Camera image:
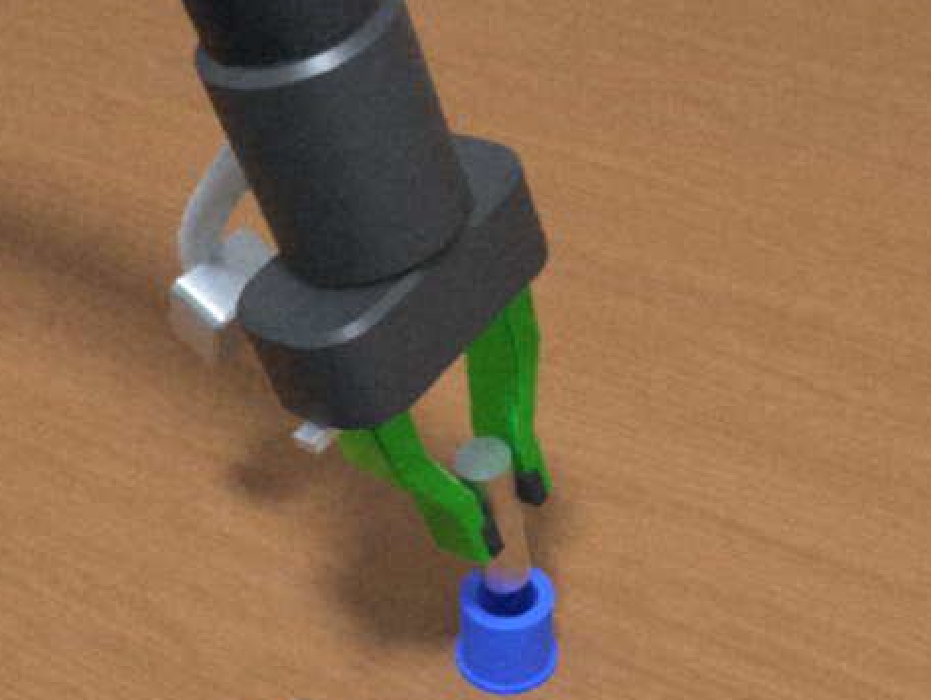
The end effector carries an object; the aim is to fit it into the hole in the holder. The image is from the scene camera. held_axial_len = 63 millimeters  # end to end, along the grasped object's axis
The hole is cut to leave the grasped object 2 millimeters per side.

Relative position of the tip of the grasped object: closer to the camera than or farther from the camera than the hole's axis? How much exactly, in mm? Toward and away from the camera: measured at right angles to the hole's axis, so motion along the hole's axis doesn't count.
farther, 0.4 mm
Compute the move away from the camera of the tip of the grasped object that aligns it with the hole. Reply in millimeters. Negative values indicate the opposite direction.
-0.4
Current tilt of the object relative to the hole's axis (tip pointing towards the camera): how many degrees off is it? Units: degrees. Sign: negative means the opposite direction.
-8.5
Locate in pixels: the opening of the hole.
(506, 594)
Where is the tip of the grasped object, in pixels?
(505, 572)
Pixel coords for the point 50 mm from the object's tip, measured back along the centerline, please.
(487, 483)
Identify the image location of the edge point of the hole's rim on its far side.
(506, 572)
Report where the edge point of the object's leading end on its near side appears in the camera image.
(506, 593)
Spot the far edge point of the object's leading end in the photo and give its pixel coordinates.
(505, 551)
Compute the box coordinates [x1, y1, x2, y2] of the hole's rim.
[475, 572, 538, 617]
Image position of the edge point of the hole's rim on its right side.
(538, 594)
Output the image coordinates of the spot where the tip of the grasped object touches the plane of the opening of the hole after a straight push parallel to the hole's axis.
(505, 594)
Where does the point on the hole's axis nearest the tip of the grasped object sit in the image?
(506, 572)
